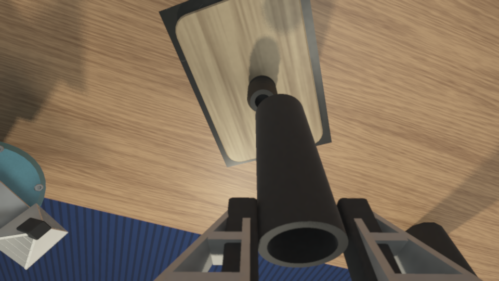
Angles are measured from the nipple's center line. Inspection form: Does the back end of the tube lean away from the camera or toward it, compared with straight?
The back end leans 7° away from the camera.

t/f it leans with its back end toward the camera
false

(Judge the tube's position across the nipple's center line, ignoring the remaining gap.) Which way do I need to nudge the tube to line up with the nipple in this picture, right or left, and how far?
Left, 6.0 mm
